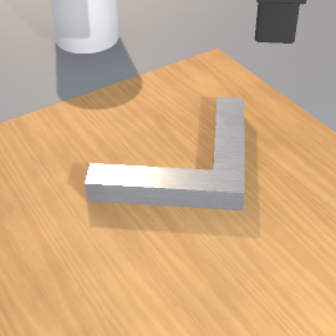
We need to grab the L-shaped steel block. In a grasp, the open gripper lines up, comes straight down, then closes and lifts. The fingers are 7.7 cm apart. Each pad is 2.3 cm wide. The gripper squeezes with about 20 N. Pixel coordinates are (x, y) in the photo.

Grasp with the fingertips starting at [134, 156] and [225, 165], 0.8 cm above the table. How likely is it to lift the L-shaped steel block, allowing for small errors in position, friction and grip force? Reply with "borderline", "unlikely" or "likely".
unlikely
